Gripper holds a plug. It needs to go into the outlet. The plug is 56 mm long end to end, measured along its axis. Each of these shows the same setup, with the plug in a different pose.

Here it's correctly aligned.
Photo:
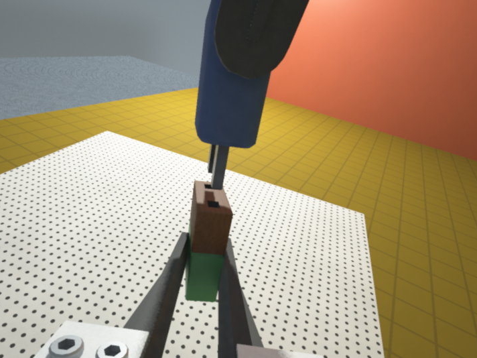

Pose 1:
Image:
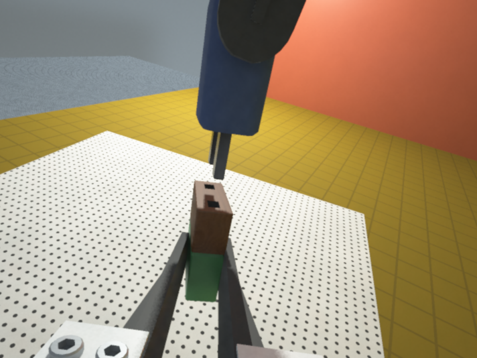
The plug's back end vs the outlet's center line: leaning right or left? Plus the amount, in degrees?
0.3° right
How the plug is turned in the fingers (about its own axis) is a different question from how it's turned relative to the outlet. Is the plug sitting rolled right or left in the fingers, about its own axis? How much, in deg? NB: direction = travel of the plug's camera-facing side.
0.0°
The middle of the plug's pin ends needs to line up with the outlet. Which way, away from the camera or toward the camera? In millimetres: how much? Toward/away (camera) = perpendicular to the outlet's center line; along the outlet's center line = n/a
0.2 mm toward
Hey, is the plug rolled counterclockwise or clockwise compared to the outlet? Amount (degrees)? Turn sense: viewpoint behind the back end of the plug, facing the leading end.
0.0°
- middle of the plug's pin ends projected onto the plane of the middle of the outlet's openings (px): [211, 194]

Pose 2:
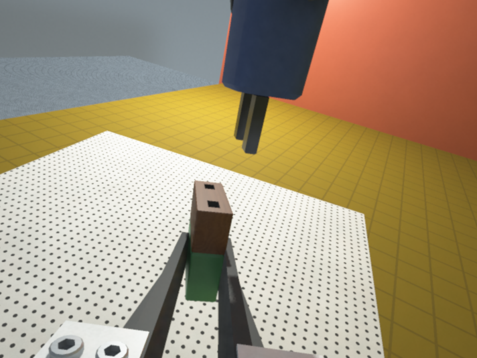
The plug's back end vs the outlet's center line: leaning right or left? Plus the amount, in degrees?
0.5° right
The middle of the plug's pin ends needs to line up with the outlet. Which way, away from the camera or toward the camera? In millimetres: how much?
6.1 mm away
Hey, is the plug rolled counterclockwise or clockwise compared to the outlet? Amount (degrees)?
1.0° clockwise
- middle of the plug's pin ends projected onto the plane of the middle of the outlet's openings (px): [232, 203]
